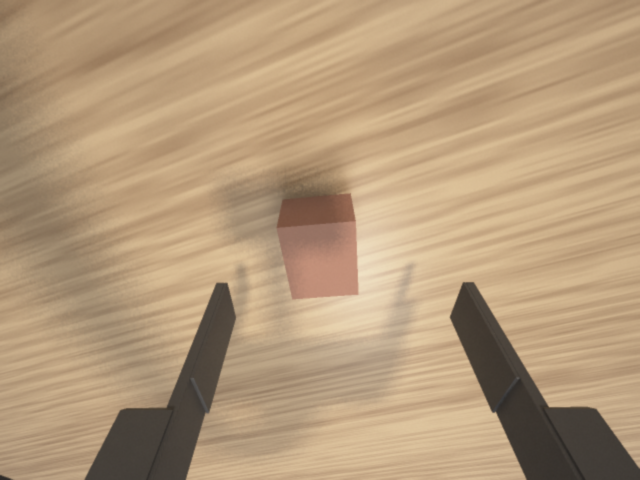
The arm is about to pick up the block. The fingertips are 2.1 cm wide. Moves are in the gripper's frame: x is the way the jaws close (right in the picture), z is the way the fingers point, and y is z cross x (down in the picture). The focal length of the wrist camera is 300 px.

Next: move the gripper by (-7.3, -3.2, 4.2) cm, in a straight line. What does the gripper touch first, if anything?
The block

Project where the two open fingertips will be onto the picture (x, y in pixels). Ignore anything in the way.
(84, 184) and (282, 184)

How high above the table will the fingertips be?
0.8 cm
